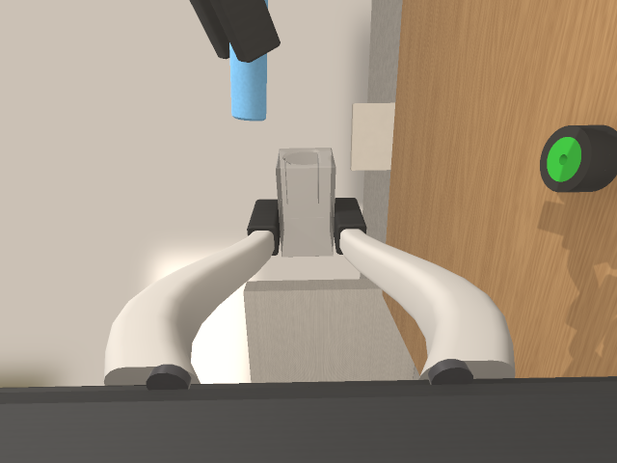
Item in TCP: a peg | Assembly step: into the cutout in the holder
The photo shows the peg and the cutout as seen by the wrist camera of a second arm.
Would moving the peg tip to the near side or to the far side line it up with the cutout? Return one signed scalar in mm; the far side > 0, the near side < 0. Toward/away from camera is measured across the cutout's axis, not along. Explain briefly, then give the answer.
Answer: Tip at (251, 118), cutout at (305, 156)
Gap along the axis ≈ 9.9 mm
Pushed straight in, it lands at (254, 150)
Its miss has a component of 8.0 px to the far side
Scale that way ≈ 1.07 px/mm
Offset = 8.0 / 1.07 = 7.5 mm
So: -7.5

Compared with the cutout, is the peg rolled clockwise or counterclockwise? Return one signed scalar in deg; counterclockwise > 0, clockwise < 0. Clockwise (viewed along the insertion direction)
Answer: 24

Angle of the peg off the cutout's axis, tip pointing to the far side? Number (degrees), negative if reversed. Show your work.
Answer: If it were straight, the peg would be seen about 77° from end-on
It's seen about 82° from end-on
Its back end leans 82 - 77 = 5° to the far side, so its tip points to the near side
So: -5

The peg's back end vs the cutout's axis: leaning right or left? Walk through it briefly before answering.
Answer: Tip at (251, 118)
10 mm back along its center line: (250, 81)
If it were straight, that would be at (247, 81)
The difference has a component of 3.4 px right
At about 3.54 px/mm, that's 3.4 / 3.54 = 1.0 mm
Its back end leans asin(1.0 / 10) = 6° that way, so its tip points left
So: right
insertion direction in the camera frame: [0.02, 0.84, 0.54]
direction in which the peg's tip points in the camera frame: [-0.07, 0.88, 0.46]
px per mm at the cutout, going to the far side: 1.2
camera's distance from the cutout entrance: 10.2 cm
